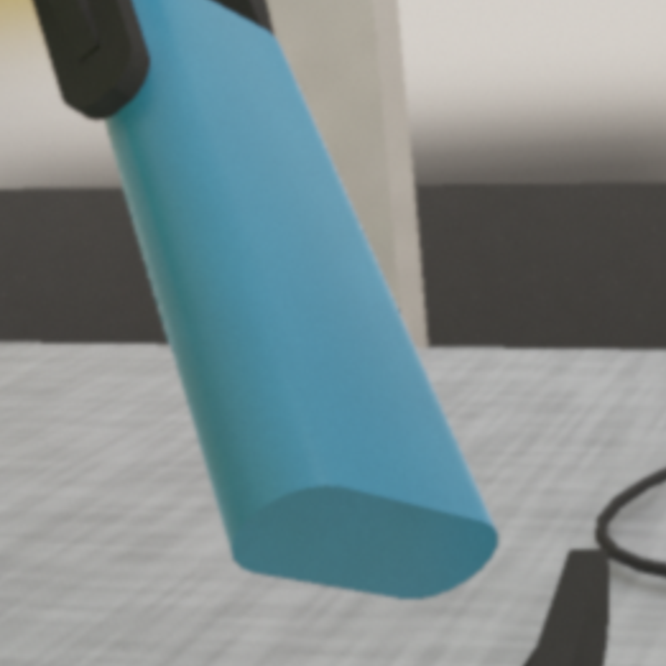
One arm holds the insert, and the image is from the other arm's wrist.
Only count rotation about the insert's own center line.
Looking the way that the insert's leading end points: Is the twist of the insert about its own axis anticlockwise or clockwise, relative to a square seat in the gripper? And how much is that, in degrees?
Clockwise, 9 deg
